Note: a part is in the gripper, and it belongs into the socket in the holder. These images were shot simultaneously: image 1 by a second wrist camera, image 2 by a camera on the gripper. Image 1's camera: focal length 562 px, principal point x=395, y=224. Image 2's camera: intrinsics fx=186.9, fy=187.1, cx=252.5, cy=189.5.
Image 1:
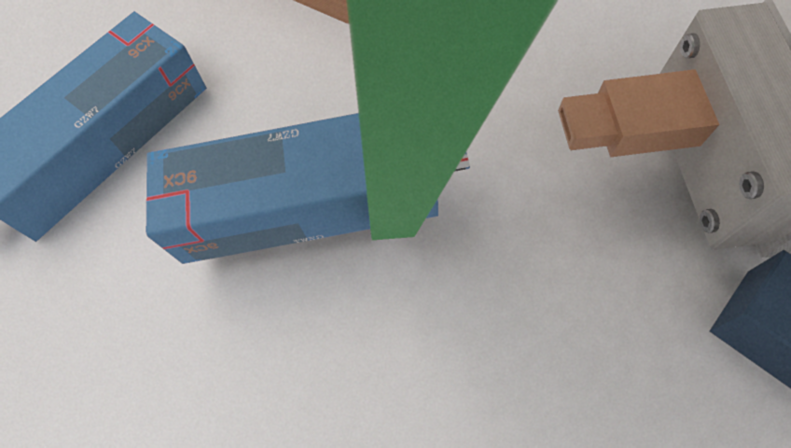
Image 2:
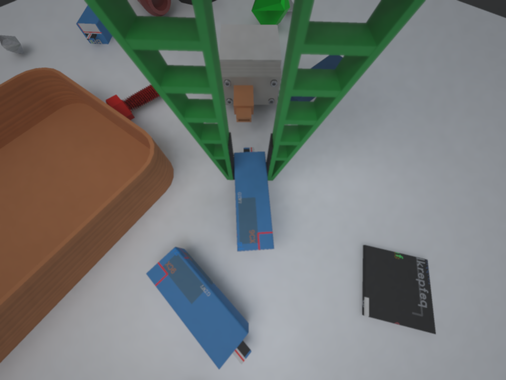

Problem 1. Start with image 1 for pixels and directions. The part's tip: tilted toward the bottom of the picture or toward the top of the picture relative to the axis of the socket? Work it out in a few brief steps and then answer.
Tip at x=466, y=153
50 mm back along its center line: x=257, y=192
If it were straight, that would be at x=254, y=179
The difference has a component of 13.9 px toward the bottom of the picture
At about 4.29 px/mm, that's 13.9 / 4.29 = 3.2 mm
Its back end leans asin(3.2 / 50) = 4° that way, so its tip points toward the top of the picture
Answer: up
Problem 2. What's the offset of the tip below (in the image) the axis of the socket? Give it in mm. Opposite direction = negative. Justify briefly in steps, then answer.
Tip at x=466, y=153, socket at x=565, y=124
Gap along the axis ≈ 24.0 mm
Pushed straight in, it lands at x=566, y=141
Its miss has a component of 16.9 px toward the bottom of the picture
Scale that way ≈ 4.28 px/mm
Offset = 16.9 / 4.28 = 3.9 mm
Answer: +3.9
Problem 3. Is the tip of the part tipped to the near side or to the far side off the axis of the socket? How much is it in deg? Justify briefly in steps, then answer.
If it were straight, the part would be seen about 80° from end-on
It's seen about 82° from end-on
Its back end leans 82 - 80 = 2° to the far side, so its tip points to the near side
Answer: 2 degrees to the near side
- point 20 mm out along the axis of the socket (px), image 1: x=481, y=134
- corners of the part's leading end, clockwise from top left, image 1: x=463, y=137, x=470, y=166, x=470, y=169, x=462, y=140
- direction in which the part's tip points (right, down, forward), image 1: [0.98, -0.18, -0.01]
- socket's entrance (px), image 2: x=243, y=120
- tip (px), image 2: x=248, y=147
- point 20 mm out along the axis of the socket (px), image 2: x=244, y=141
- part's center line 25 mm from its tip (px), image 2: x=250, y=179
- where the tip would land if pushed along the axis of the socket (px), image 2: x=248, y=122
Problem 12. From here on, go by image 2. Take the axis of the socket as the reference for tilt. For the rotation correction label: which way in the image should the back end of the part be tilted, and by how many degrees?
Left, 2°
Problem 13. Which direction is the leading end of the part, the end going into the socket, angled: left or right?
left
